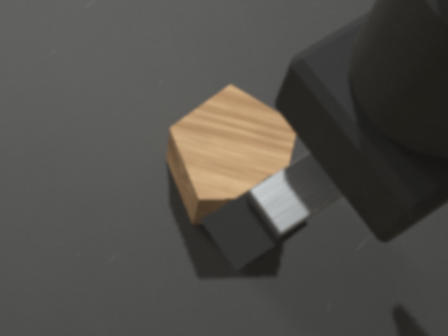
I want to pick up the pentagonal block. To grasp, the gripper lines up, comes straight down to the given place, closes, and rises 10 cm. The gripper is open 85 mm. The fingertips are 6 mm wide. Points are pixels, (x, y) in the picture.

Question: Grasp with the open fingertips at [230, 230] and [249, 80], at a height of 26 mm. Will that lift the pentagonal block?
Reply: Yes
